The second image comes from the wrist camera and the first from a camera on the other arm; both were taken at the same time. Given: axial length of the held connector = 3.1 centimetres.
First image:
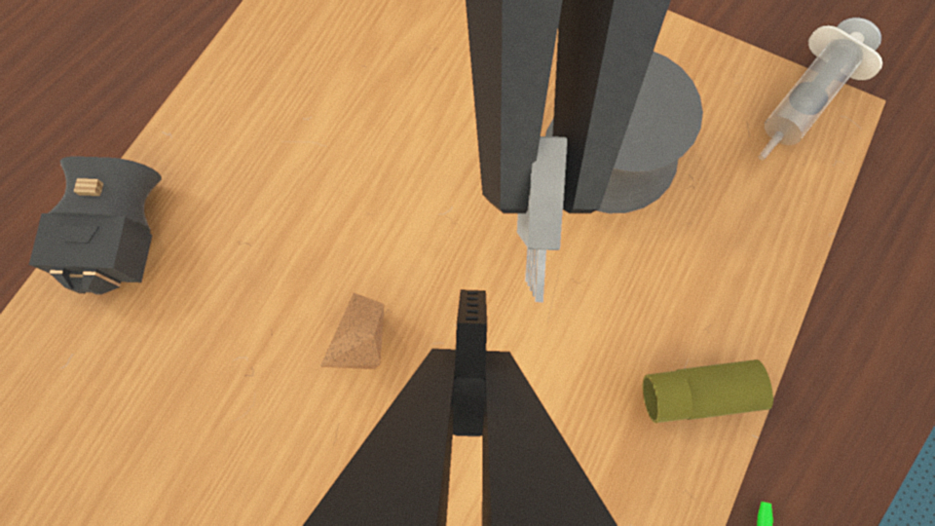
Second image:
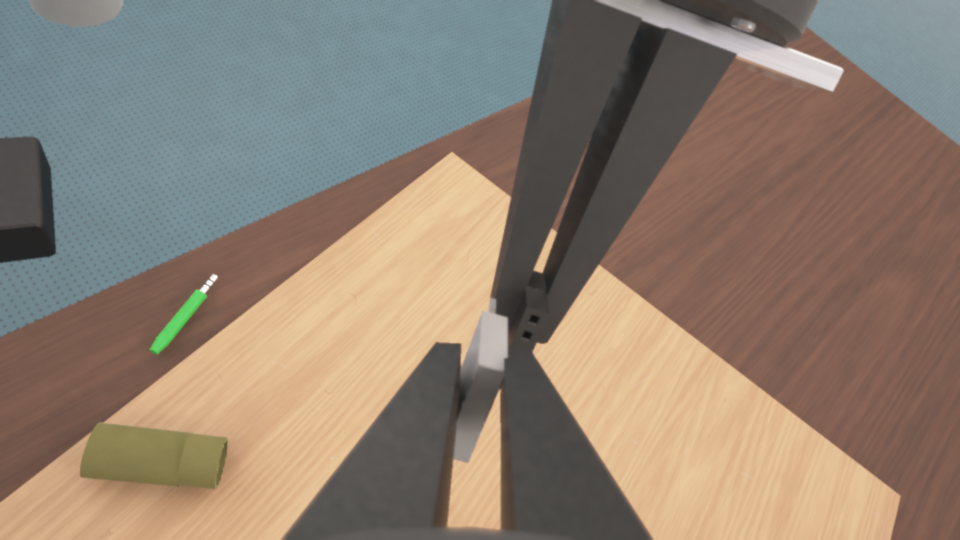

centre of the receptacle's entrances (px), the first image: (472, 304)
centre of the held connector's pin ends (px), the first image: (533, 290)
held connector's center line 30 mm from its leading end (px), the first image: (541, 146)
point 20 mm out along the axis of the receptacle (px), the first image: (476, 214)
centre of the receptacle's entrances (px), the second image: (520, 351)
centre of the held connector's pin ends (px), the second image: (479, 333)
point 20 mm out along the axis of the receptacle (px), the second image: (523, 396)
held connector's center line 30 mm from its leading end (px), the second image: (473, 411)
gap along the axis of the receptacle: 4.9 mm
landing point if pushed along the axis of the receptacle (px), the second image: (480, 324)
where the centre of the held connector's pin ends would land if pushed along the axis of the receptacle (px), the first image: (532, 312)

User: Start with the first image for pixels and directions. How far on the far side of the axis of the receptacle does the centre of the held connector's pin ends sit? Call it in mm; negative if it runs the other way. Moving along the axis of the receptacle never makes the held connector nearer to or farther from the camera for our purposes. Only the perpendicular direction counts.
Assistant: -3.7

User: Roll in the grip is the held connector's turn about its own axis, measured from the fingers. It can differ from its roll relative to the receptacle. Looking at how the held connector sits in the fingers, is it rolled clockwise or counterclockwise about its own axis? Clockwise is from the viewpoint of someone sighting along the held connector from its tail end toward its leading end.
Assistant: clockwise

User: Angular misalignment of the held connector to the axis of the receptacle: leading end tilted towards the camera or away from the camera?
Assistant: towards

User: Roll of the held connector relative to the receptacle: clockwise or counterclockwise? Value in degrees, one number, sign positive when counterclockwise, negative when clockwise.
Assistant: 1

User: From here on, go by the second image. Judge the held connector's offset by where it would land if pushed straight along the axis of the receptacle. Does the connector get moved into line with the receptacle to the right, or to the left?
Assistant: right
